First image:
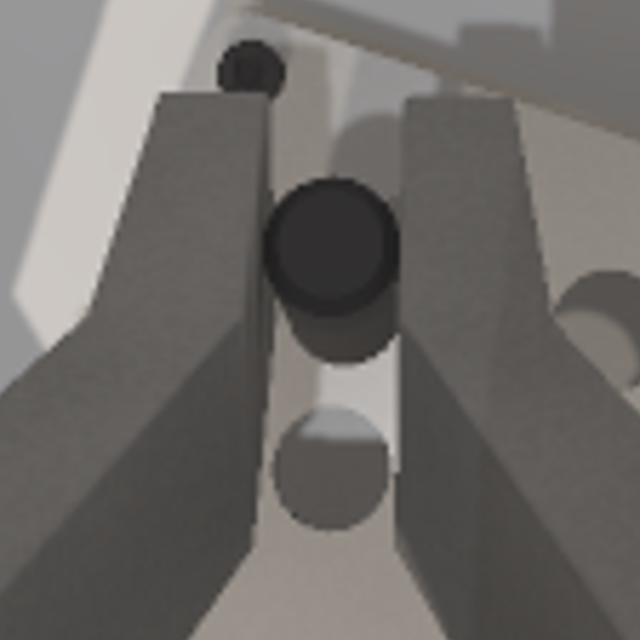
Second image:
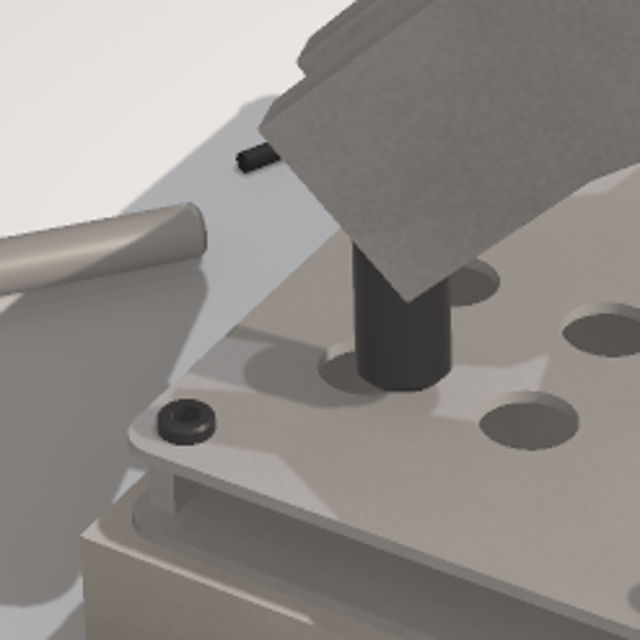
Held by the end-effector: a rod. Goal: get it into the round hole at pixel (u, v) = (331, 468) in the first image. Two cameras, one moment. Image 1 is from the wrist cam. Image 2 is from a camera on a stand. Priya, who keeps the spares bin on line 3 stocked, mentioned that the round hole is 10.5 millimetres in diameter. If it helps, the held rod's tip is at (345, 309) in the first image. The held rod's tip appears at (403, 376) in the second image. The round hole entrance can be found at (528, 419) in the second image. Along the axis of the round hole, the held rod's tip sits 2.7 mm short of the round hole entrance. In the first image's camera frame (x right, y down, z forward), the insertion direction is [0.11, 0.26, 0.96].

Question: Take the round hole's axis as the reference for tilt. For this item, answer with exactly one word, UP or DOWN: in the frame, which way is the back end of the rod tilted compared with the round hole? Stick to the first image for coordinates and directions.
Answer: UP
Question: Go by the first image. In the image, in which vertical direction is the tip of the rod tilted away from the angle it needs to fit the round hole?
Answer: Down
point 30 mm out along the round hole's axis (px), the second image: (540, 170)
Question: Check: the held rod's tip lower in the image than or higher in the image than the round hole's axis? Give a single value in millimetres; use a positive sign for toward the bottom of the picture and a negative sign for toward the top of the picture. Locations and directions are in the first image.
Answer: -13.2
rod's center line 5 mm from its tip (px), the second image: (402, 333)
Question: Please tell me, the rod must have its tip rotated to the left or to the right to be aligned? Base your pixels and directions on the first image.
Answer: To the right.
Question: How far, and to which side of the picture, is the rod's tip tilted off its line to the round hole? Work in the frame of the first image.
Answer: 8° to the left
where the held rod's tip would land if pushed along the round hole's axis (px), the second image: (403, 397)
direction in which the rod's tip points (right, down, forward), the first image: [-0.03, 0.31, 0.95]
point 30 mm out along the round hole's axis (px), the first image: (257, 467)
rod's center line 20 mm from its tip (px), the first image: (337, 275)
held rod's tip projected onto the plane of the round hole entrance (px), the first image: (351, 311)
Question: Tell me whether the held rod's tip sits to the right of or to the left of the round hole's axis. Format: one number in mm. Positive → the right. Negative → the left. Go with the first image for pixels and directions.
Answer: 1.5
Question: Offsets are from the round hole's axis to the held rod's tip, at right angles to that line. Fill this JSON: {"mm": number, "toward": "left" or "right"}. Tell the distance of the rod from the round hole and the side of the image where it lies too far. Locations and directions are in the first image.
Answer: {"mm": 1.5, "toward": "right"}
